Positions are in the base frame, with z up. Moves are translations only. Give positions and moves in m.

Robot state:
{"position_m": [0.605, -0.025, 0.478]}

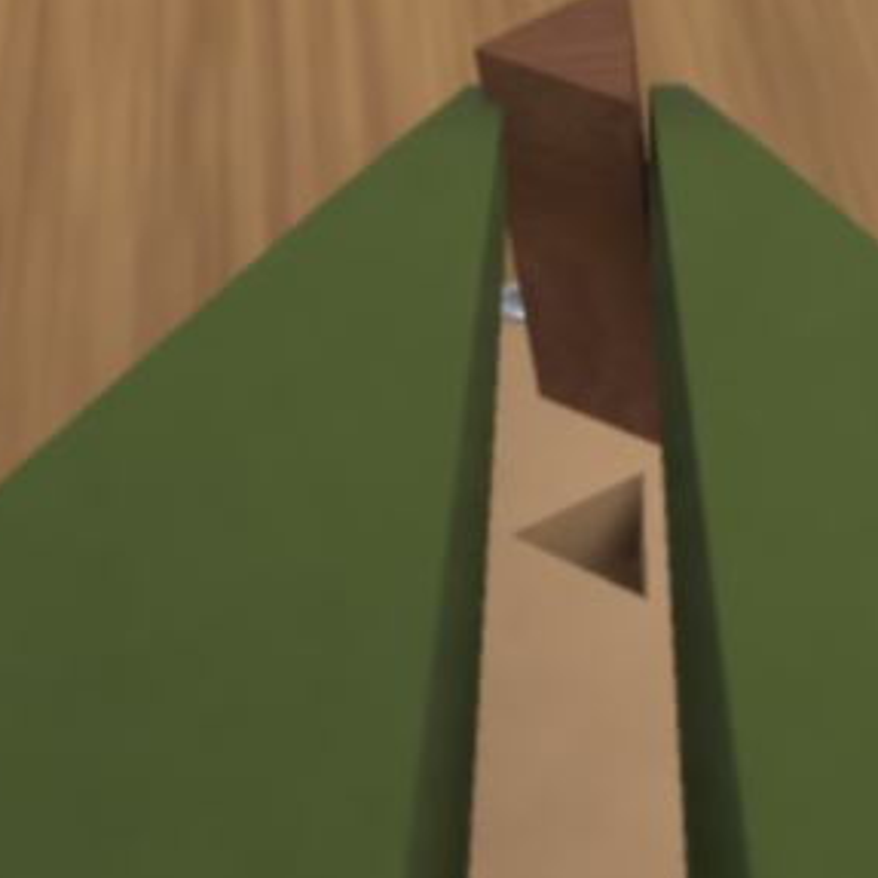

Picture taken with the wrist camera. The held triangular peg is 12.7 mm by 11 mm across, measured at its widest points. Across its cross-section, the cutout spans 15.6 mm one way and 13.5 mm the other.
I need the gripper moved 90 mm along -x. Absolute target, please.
[0.515, -0.025, 0.478]

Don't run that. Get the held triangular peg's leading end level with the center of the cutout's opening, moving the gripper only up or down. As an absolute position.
[0.605, -0.025, 0.442]
